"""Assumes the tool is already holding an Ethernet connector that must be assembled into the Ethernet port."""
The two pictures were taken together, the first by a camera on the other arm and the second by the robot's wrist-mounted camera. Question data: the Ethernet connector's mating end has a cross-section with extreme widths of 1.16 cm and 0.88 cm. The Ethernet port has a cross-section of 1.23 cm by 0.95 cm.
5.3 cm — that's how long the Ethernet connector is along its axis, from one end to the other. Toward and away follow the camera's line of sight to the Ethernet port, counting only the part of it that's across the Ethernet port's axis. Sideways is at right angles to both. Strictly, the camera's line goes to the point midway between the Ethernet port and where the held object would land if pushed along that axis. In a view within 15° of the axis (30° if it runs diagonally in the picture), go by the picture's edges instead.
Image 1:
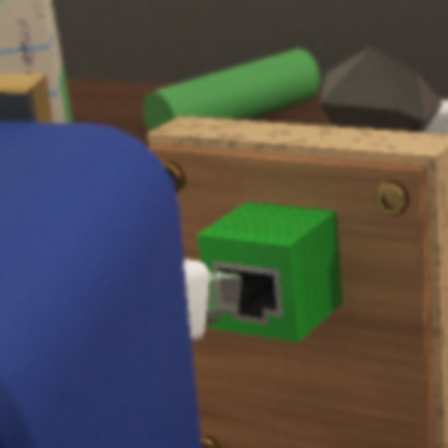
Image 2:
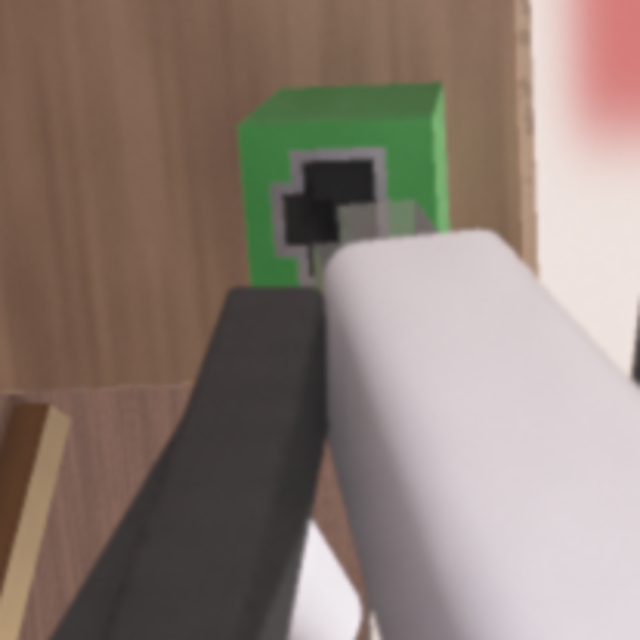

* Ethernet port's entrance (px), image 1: [247, 288]
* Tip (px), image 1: [213, 288]
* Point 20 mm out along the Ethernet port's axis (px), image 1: [191, 332]
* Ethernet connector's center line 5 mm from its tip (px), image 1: [198, 291]
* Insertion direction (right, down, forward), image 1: [0.47, -0.47, 0.75]
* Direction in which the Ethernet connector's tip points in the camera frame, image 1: [0.45, -0.19, 0.87]
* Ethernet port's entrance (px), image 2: [341, 217]
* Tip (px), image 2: [376, 264]
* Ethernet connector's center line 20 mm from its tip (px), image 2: [433, 373]
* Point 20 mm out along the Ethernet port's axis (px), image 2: [301, 302]
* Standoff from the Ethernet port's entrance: 1.2 cm
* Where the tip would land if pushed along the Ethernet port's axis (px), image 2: [391, 218]
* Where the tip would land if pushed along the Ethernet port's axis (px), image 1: [246, 264]
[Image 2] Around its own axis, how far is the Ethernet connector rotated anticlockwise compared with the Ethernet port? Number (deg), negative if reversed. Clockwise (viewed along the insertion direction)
-3
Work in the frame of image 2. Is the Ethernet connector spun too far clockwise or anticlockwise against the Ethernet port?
clockwise
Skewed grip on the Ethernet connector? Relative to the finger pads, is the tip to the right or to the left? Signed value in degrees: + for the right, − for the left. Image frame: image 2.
-18
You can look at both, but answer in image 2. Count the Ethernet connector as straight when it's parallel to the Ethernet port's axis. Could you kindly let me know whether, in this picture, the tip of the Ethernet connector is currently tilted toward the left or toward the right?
The tip is tilted toward the left.
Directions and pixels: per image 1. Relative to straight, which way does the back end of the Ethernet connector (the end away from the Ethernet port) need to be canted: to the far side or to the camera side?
Far side
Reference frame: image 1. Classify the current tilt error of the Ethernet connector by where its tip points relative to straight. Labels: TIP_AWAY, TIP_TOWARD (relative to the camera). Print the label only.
TIP_AWAY
